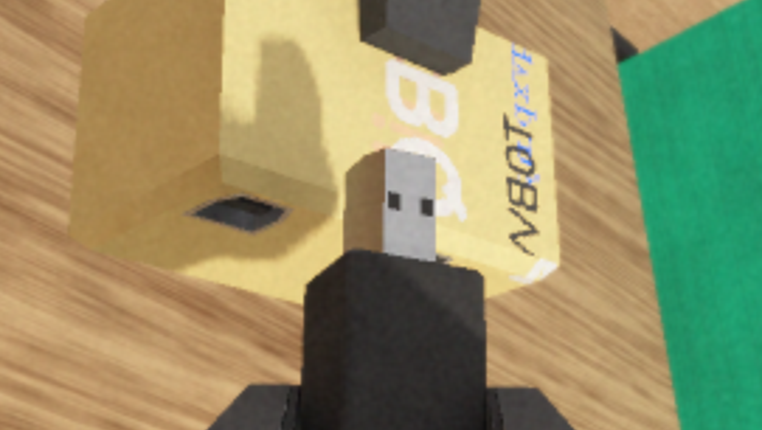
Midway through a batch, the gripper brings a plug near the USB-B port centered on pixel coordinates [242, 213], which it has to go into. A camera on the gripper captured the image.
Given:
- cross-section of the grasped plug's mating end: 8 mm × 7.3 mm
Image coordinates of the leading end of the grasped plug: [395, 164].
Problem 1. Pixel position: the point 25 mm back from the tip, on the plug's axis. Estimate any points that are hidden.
[392, 406]
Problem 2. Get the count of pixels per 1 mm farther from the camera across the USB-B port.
3.3
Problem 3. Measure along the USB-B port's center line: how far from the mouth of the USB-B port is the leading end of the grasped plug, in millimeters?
1.6 mm
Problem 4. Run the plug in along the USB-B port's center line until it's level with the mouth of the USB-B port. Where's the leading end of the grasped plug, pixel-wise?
[395, 150]
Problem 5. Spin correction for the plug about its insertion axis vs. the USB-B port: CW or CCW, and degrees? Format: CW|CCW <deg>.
CW 17
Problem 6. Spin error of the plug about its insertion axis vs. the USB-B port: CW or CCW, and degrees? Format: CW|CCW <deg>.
CCW 17
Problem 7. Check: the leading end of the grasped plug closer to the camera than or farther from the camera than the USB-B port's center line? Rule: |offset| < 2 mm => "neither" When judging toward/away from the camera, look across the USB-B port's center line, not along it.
closer
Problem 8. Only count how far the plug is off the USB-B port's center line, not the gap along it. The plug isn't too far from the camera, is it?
No, it isn't.
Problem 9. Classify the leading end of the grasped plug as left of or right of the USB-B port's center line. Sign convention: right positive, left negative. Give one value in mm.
16.2
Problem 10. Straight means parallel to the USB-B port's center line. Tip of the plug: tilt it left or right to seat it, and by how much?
Left by 2°
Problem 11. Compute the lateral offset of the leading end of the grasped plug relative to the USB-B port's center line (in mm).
23.7 mm
